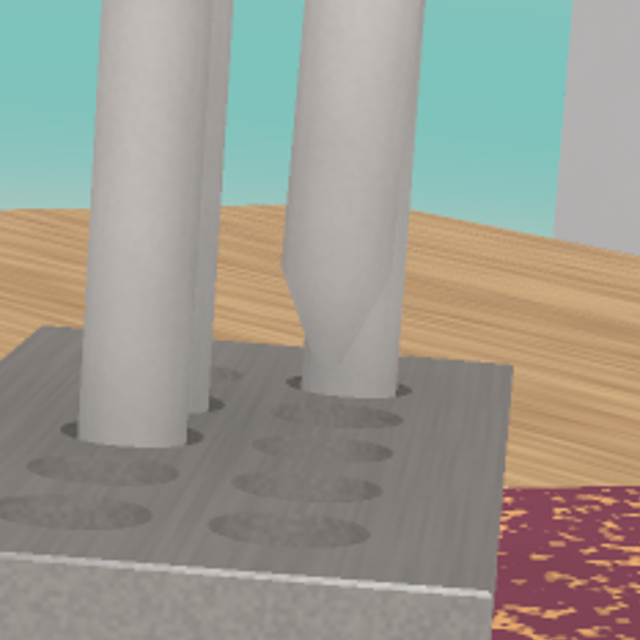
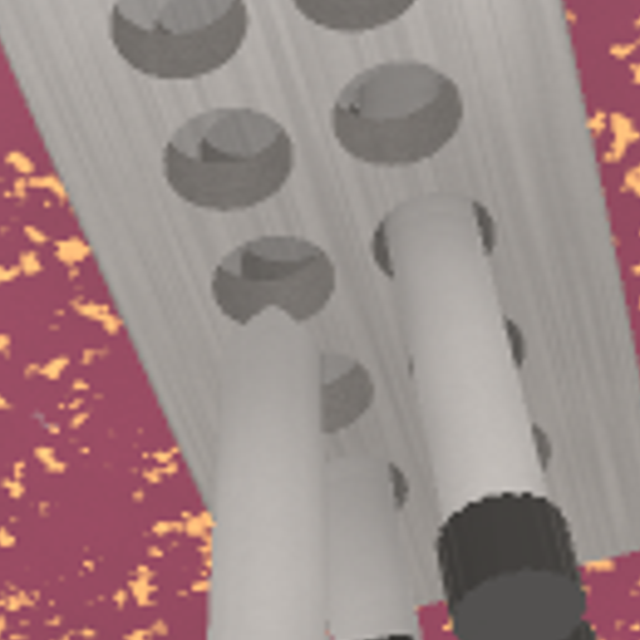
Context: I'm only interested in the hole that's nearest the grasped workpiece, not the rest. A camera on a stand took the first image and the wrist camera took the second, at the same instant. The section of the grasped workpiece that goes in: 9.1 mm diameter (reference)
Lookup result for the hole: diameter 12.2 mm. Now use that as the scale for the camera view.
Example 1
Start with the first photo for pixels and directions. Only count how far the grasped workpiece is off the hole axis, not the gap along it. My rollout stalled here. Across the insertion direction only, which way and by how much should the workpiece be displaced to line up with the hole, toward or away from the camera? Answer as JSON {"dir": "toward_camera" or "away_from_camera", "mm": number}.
{"dir": "away_from_camera", "mm": 3.1}

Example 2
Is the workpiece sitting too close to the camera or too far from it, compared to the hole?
Too close

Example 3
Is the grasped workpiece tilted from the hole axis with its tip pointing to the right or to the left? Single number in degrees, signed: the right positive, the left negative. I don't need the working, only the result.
-1

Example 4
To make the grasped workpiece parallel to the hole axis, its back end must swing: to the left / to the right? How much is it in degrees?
1° left

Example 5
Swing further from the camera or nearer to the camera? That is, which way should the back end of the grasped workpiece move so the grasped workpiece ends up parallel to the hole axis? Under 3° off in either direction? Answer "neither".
Further

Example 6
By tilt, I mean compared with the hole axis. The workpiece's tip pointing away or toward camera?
away
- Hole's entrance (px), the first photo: (322, 448)
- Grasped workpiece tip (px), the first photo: (327, 360)
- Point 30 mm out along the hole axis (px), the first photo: (347, 97)
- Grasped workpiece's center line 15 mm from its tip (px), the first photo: (343, 193)
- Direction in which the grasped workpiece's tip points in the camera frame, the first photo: [-0.13, 0.90, 0.41]
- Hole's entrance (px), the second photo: (274, 283)
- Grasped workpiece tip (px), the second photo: (272, 316)
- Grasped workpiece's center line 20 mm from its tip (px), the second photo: (270, 430)
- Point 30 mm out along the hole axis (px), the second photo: (306, 506)
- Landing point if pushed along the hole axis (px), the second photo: (265, 260)
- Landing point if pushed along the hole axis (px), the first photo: (320, 455)
